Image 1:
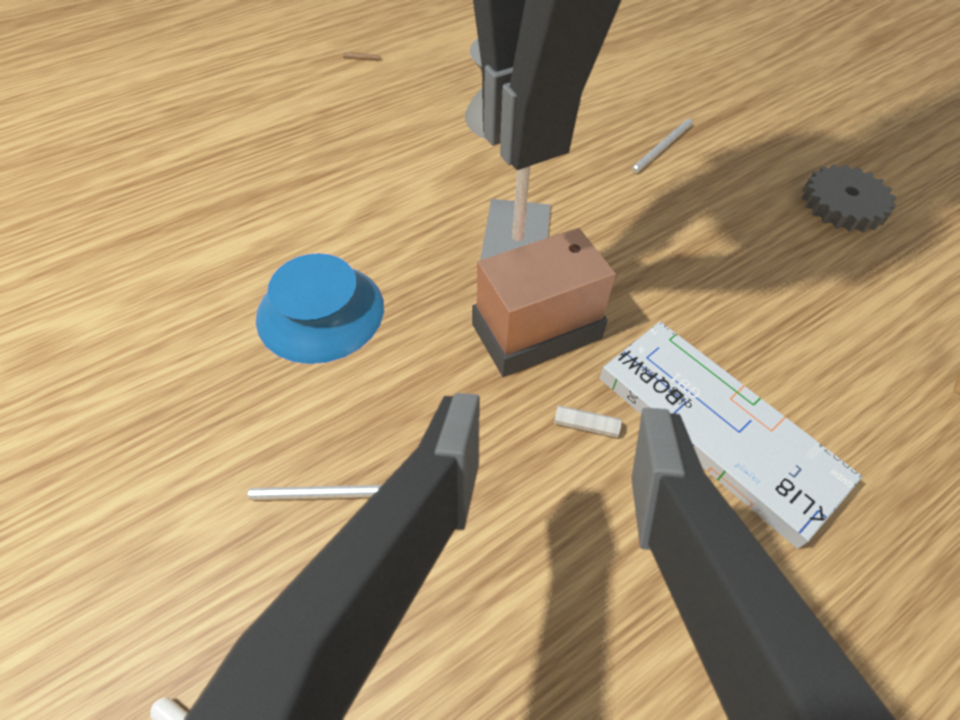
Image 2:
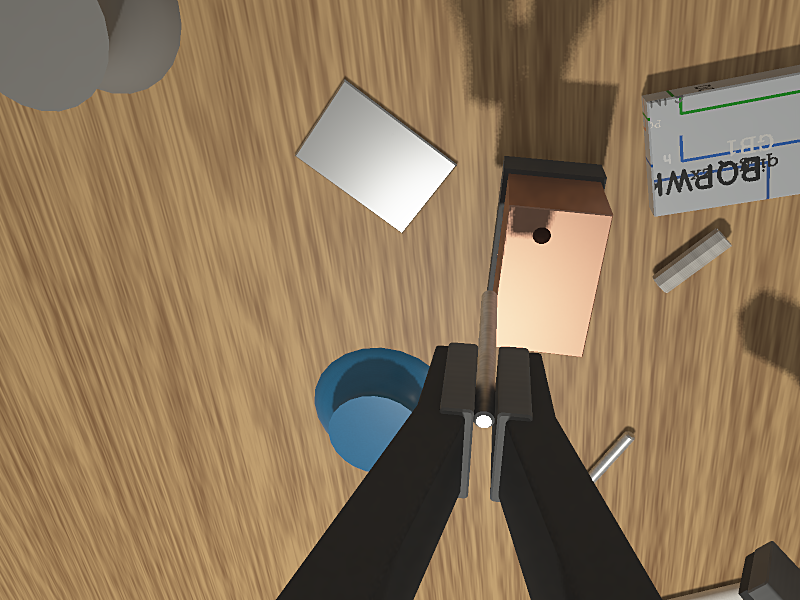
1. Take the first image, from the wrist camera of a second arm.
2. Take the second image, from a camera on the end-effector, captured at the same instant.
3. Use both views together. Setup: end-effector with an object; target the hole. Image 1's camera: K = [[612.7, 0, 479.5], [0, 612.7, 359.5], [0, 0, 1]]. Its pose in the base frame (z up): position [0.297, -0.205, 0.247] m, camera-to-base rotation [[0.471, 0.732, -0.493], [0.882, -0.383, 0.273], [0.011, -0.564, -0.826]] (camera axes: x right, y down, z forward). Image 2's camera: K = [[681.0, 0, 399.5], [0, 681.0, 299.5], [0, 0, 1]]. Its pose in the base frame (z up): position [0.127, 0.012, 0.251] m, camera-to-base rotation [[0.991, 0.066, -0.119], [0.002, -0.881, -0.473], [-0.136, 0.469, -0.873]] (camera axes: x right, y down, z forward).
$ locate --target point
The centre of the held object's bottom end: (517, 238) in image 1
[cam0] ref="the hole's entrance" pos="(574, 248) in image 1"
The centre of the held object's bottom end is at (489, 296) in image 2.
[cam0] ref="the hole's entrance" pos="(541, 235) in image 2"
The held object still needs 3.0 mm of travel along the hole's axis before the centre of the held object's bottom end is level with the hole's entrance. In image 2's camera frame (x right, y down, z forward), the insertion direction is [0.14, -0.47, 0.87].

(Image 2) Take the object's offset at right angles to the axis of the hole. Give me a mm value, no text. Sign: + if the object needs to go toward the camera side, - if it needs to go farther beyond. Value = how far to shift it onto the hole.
19.5
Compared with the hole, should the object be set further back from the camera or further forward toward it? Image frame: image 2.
Further forward
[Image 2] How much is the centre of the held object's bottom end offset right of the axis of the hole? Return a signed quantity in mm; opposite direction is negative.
-17.1
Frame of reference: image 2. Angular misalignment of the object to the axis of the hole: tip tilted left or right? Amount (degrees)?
0 degrees
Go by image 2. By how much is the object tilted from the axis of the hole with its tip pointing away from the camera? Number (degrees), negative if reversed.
0
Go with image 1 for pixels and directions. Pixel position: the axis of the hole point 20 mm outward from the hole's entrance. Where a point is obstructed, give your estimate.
(581, 215)
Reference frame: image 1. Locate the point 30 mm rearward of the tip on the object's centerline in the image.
(522, 184)
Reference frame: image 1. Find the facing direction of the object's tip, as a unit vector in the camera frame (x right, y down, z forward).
[-0.01, 0.56, 0.83]
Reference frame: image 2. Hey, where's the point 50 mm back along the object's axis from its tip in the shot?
(485, 383)
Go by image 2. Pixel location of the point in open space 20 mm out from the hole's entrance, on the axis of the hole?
(544, 262)
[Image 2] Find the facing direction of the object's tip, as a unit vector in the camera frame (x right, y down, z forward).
[0.14, -0.47, 0.87]
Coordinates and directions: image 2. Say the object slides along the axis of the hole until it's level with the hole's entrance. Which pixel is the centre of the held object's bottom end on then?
(489, 292)
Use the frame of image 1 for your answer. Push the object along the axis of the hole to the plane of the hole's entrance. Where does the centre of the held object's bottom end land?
(517, 242)
